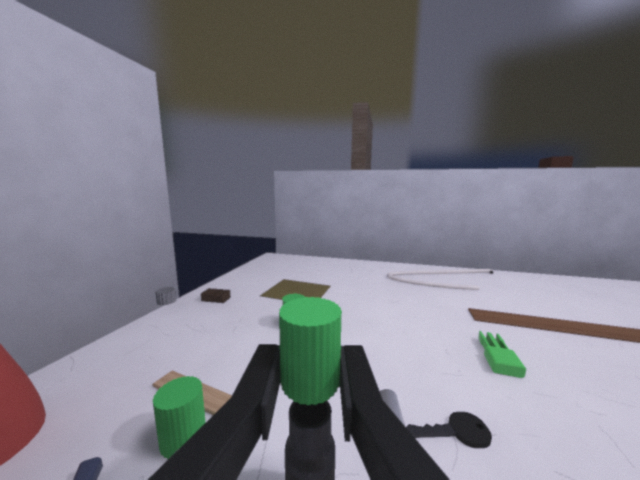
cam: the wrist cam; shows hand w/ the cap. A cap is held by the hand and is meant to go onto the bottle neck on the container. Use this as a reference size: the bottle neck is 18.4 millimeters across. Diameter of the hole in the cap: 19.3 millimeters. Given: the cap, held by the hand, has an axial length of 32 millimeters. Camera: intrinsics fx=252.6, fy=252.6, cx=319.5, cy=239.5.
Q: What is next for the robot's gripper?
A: It's lined up and straight, so push it straight on.
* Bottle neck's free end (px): (310, 409)
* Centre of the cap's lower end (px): (310, 380)
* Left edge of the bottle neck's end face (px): (288, 410)
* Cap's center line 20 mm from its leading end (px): (310, 336)
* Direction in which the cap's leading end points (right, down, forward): [-0.01, 0.98, 0.19]
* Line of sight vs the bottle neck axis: 45 degrees
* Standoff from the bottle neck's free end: 14.2 mm
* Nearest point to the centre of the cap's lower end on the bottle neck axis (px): (310, 380)
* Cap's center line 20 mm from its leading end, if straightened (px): (310, 336)
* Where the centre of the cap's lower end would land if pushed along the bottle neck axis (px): (310, 409)
